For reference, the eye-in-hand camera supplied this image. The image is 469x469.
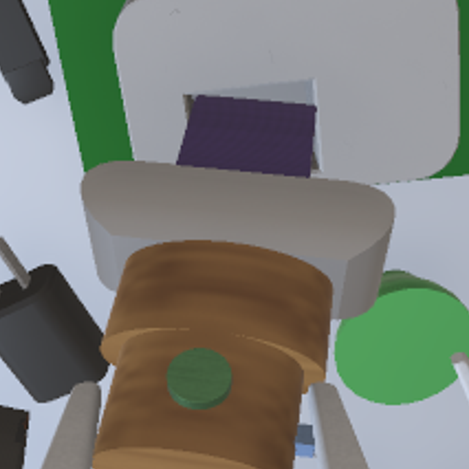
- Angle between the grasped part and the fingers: 19°
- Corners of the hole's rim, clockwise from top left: (186, 96), (312, 81), (319, 170), (199, 183)
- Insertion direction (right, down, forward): [0.00, -0.51, 0.86]

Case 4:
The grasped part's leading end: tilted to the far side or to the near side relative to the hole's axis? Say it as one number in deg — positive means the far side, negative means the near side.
-17

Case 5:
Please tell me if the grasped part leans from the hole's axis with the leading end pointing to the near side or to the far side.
Near side

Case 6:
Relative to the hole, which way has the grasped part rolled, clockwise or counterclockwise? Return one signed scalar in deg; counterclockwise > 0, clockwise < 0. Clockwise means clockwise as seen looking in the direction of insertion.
-8

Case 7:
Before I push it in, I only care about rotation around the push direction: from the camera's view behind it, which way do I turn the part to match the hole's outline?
Counterclockwise

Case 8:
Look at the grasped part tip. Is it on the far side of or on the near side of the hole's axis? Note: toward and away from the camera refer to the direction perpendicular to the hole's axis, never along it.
Near side
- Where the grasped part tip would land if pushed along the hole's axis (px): (252, 113)
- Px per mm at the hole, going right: 4.2
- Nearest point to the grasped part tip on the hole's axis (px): (257, 153)
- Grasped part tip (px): (255, 132)
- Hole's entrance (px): (255, 133)
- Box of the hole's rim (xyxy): [186, 81, 319, 183]

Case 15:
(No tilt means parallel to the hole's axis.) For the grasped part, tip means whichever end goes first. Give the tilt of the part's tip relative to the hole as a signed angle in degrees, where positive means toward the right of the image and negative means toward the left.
+12°

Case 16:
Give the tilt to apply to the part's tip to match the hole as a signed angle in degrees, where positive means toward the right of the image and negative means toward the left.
-12°

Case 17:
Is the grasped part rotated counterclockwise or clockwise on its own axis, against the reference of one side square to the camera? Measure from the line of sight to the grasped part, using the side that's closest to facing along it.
Counterclockwise
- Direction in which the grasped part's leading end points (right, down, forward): [0.17, -0.75, 0.64]

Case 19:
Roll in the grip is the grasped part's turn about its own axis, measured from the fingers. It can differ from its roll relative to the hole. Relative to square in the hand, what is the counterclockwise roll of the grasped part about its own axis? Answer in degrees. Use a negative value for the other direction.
+2
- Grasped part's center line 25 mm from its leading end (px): (240, 212)
